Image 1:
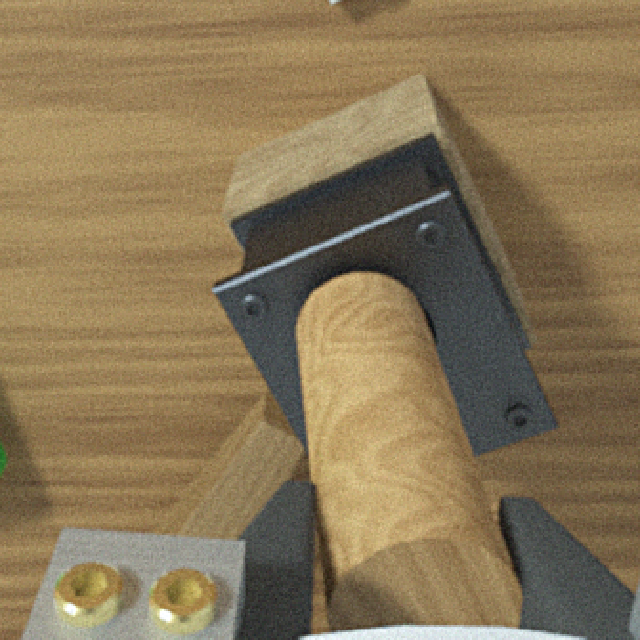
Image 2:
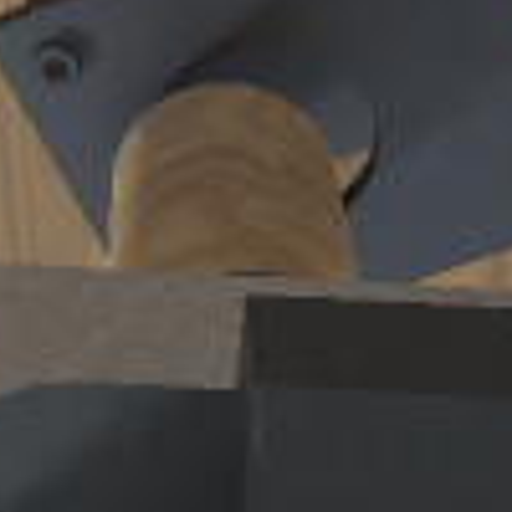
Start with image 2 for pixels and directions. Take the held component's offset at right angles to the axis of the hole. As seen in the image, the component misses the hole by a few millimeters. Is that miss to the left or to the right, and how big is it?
To the left, 4.4 mm

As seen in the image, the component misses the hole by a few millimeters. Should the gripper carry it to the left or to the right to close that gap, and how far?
To the right, 4.4 mm

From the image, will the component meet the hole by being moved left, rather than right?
No

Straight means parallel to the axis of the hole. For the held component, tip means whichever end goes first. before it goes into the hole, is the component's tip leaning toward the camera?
no

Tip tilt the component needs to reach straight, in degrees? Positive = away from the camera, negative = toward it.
-5.7°

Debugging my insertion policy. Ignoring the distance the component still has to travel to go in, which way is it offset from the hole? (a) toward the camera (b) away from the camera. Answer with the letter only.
b

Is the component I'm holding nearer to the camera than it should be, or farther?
It's farther than it should be.
